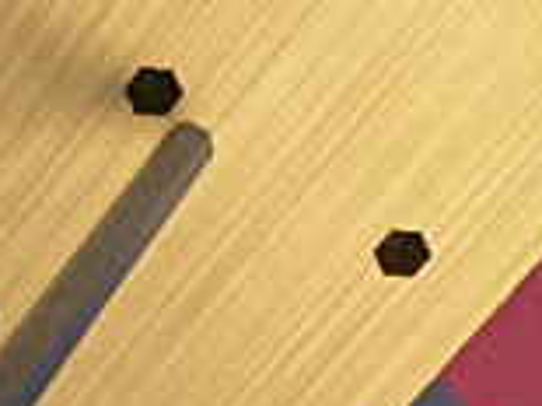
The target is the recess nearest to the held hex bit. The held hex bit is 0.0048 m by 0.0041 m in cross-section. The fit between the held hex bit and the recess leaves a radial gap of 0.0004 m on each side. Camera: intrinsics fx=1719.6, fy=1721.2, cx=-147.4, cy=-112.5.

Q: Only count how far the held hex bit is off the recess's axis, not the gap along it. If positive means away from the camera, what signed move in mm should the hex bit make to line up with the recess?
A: -4 mm
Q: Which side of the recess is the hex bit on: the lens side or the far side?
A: the far side
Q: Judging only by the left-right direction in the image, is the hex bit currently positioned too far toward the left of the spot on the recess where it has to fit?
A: No
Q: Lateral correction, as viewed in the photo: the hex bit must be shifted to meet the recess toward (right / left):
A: Left
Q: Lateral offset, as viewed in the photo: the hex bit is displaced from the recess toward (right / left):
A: Right
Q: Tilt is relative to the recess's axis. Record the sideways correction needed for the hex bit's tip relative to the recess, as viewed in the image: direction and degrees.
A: Left, 29°
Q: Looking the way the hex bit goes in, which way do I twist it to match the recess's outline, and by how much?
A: Counterclockwise, 12°
